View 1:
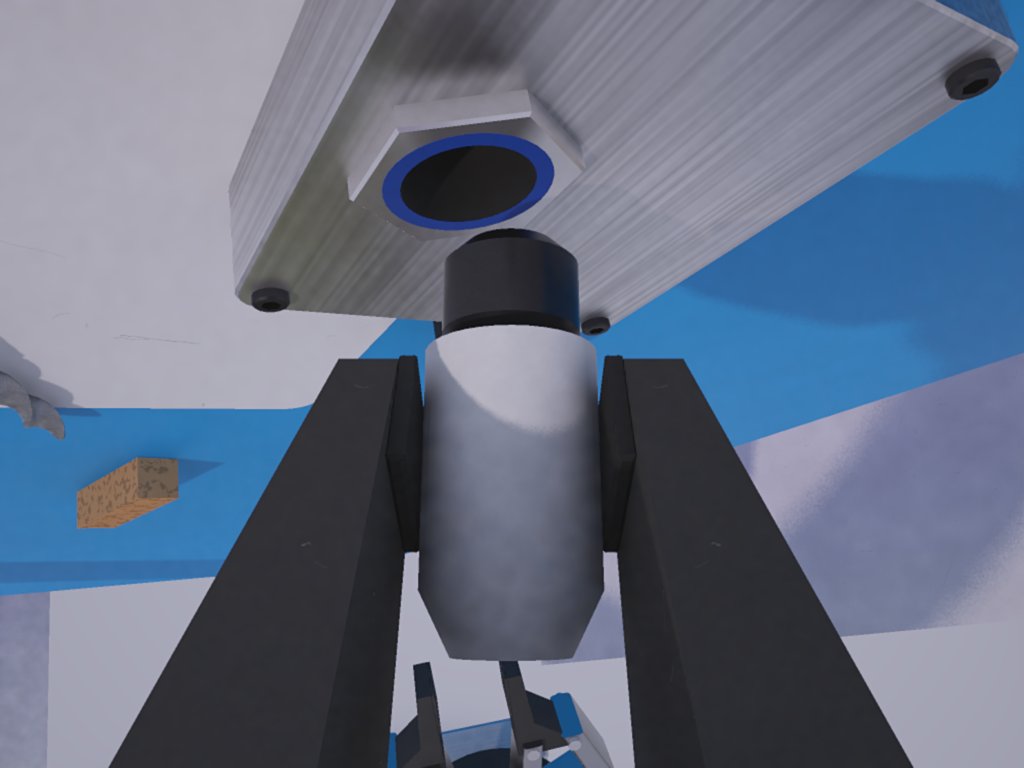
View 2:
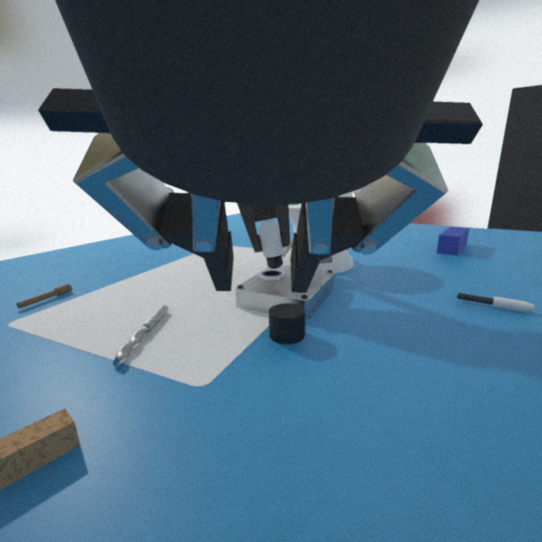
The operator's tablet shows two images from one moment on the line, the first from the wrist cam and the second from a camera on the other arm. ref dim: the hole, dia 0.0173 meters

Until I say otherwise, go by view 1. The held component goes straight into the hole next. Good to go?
Not yet. Tilt the held component's rear end 9.0 degrees right, pivoting on its leading end. Move the held component 3.9 mm left and 3.2 mm closer to the camera. Then slide it straight in.
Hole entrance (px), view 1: [469, 186]
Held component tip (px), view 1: [511, 250]
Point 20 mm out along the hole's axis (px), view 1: [492, 334]
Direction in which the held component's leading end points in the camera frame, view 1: [0.00, -0.96, 0.28]
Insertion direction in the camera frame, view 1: [-0.16, -0.94, 0.29]
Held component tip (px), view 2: [275, 266]
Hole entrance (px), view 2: [271, 273]
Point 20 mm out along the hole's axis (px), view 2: [271, 255]
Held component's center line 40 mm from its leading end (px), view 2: [268, 229]
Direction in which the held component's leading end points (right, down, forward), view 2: [0.18, 0.93, 0.32]
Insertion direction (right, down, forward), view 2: [0.02, 0.95, 0.30]
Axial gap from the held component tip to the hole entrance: 8.1 mm
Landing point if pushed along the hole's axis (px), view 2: [275, 274]
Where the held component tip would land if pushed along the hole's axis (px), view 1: [501, 194]
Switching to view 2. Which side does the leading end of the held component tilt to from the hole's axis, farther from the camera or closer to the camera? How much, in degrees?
Farther, 1.5 degrees
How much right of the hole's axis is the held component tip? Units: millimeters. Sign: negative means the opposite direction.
4.3
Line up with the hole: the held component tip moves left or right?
Left
